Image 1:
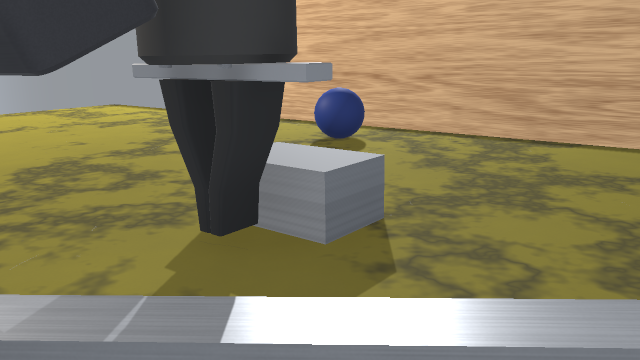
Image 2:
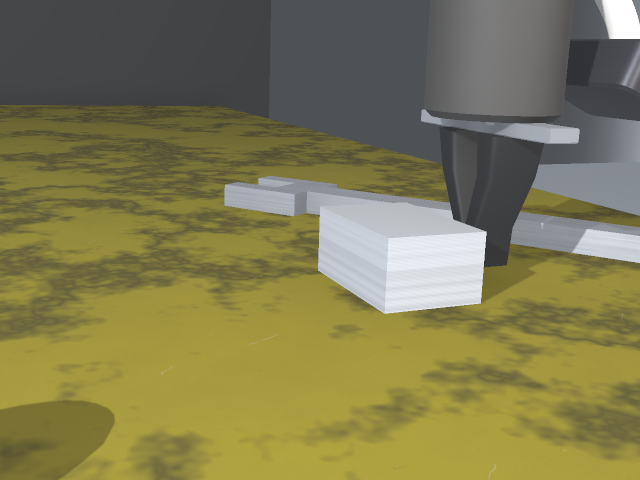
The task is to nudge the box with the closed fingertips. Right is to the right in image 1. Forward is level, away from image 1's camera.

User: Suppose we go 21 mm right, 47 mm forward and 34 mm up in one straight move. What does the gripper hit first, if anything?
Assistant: The box
